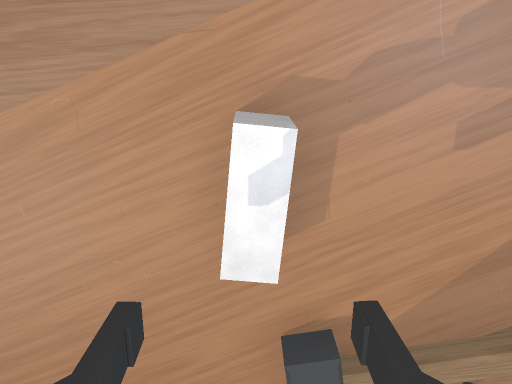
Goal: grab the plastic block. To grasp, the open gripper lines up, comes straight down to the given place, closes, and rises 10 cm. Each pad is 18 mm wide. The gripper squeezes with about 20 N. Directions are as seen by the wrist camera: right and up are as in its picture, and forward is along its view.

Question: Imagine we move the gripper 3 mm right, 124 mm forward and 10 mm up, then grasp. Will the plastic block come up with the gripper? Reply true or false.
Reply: true

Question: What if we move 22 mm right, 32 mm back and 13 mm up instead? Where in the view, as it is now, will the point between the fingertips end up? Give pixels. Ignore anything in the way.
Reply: (307, 310)

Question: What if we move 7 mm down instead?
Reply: (247, 336)
